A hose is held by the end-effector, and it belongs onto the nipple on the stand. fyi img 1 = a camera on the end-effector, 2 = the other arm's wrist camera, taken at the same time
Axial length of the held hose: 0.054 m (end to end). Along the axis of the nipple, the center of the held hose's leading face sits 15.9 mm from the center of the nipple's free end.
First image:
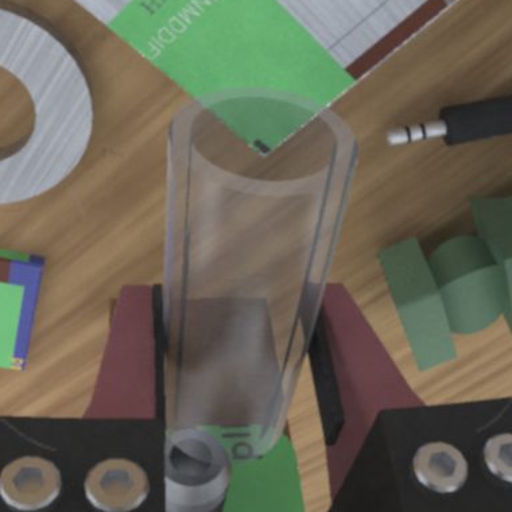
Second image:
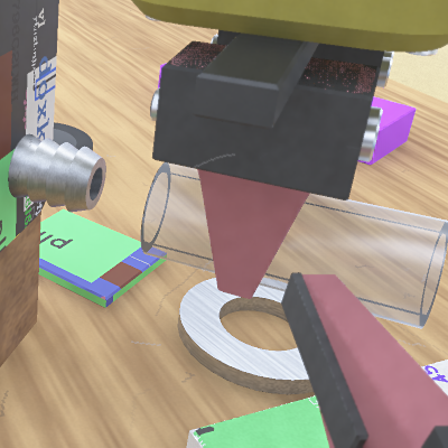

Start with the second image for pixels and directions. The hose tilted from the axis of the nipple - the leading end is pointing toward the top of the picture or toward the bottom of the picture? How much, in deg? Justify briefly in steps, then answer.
Leading end at (156, 207)
50 mm back along its center line: (408, 268)
If it were straight, that would be at (407, 270)
The difference has a component of 2.4 px toward the top of the picture
At about 5.22 px/mm, that's 2.4 / 5.22 = 0.5 mm
Its back end leans asin(0.5 / 50) = 1° that way, so its leading end points toward the bottom of the picture
Answer: 1 degree down
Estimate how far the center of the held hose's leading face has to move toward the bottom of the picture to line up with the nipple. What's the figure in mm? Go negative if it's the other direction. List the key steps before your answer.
Leading end at (156, 207), nipple at (96, 183)
Gap along the axis ≈ 15.9 mm
Pushed straight on, it lands at (89, 190)
Its miss has a component of 8.6 px toward the bottom of the picture
Scale that way ≈ 4.33 px/mm
Offset = 8.6 / 4.33 = 2.0 mm
Answer: -2.0
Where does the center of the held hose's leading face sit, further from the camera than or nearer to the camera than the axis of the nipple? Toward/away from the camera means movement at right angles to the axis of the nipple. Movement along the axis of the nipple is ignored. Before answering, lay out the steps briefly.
The second image: leading end at (156, 207), nipple at (96, 183)
The first image: leading end at (223, 410), nipple at (191, 456)
Let g be the gap along the axis, d the offset away from the second image's camera, and s the offset downward in the second image
s ≈ 2.0 mm
In the second image it looks 13.9 mm out along the axis: 0.95 g + 0.31 d = 13.9
In the first image it looks 4.4 mm across the axis (right is positive): -0.94 d + 0.34 s = 4.4
Solving: g = 15.9 mm, d = -4.0 mm
Answer: Nearer
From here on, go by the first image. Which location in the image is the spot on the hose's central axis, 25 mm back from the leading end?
(239, 312)
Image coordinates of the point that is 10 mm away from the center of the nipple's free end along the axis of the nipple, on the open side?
(194, 428)
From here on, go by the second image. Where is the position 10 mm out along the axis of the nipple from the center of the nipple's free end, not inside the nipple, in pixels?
(137, 193)
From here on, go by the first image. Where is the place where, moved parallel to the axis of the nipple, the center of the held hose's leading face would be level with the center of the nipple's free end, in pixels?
(214, 456)
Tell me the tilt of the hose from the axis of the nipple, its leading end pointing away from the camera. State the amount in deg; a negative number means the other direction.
1
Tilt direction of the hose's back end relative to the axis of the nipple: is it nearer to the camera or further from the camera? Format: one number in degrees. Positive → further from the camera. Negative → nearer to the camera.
-1
